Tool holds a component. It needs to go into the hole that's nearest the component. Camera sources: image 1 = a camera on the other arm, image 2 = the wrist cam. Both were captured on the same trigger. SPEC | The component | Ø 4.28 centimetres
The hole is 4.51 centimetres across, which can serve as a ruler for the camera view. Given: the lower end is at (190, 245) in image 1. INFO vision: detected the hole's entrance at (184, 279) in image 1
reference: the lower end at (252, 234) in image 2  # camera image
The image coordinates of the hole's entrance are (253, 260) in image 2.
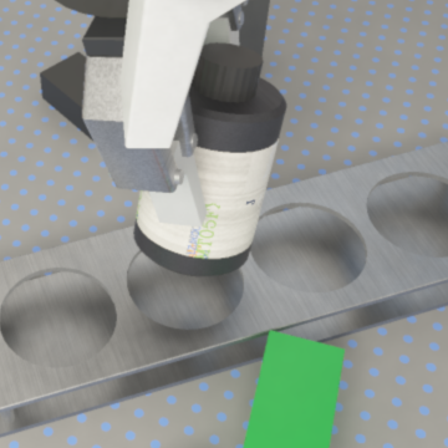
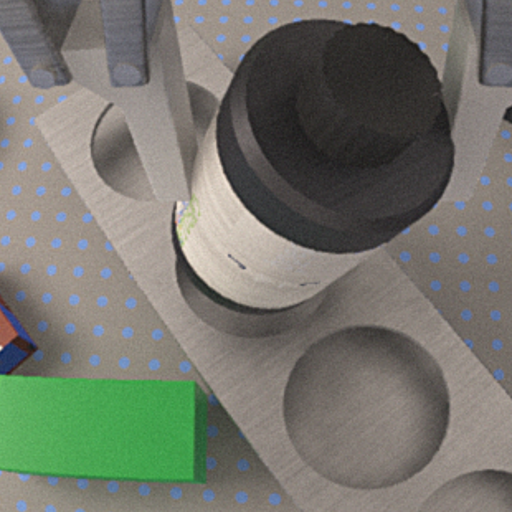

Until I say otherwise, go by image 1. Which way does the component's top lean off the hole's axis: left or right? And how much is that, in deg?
6° right
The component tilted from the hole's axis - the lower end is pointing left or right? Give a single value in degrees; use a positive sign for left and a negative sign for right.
6
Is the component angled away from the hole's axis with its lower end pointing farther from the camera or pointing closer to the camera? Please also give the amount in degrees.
18° closer
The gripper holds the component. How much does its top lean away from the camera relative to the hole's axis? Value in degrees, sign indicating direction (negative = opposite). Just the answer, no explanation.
18
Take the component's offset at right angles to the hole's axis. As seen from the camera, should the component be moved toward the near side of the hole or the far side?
near
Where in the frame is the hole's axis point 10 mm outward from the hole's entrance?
(186, 264)
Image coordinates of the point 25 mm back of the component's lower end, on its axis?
(202, 187)
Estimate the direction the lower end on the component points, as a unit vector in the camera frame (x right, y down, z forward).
[-0.09, 0.86, 0.50]
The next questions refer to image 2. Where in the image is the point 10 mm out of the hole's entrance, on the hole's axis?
(251, 247)
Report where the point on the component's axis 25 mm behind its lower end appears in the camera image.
(283, 197)
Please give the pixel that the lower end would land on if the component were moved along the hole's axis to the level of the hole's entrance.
(257, 263)
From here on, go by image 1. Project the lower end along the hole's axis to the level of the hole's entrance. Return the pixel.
(187, 278)
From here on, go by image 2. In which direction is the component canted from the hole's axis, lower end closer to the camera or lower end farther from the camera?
farther
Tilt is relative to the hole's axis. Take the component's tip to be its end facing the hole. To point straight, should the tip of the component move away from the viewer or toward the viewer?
toward
